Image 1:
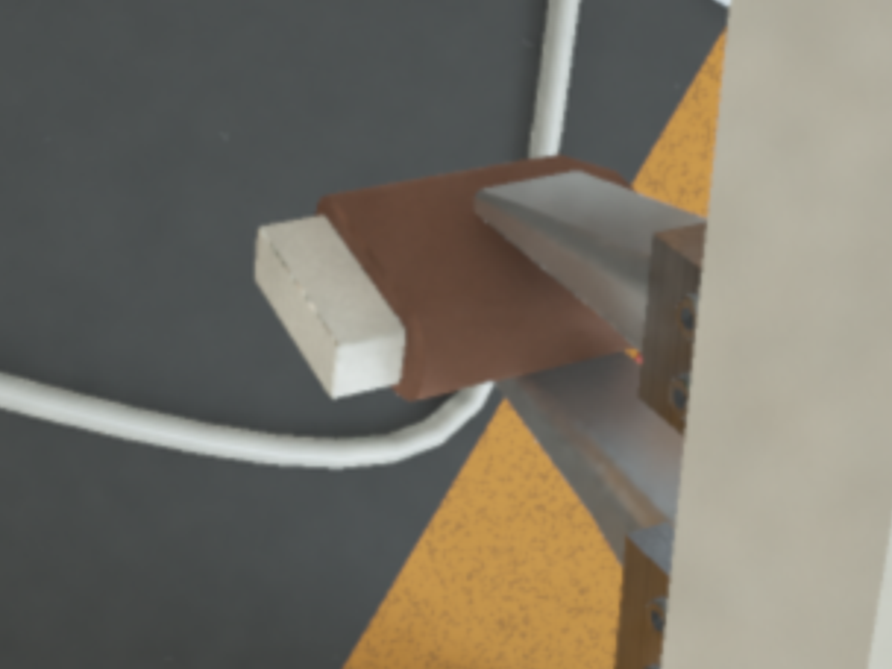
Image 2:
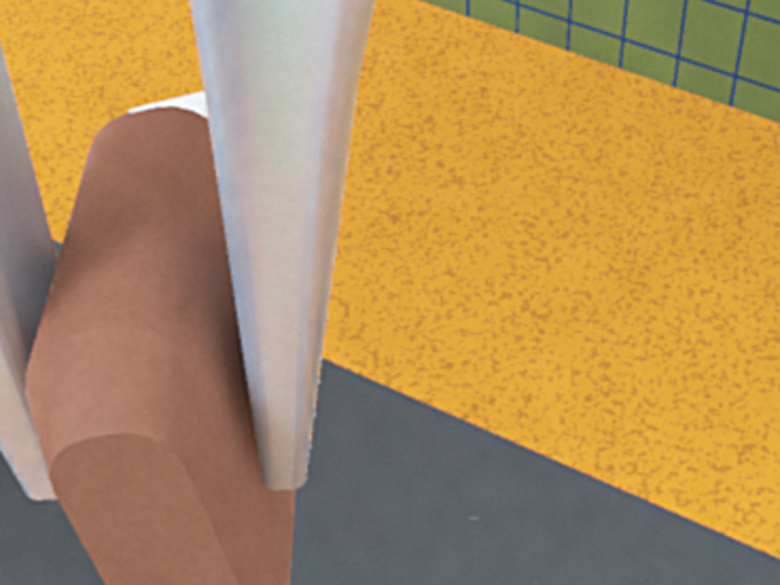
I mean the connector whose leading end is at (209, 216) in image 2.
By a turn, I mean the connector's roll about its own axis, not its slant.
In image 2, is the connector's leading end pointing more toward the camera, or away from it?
Away
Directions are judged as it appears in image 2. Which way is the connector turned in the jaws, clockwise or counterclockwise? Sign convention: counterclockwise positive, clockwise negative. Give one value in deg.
10.9
